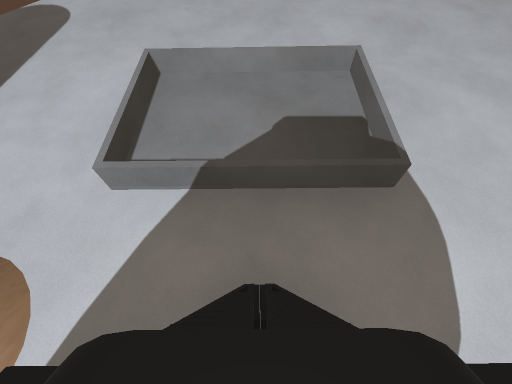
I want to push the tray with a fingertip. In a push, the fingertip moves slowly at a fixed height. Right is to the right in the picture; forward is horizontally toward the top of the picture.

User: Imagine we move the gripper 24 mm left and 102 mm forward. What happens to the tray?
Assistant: It slides, and turns clockwise by about 15° (seen from above).

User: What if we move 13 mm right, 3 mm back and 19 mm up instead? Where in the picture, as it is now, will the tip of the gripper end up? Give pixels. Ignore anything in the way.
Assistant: (296, 286)

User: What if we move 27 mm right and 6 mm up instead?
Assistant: (329, 286)
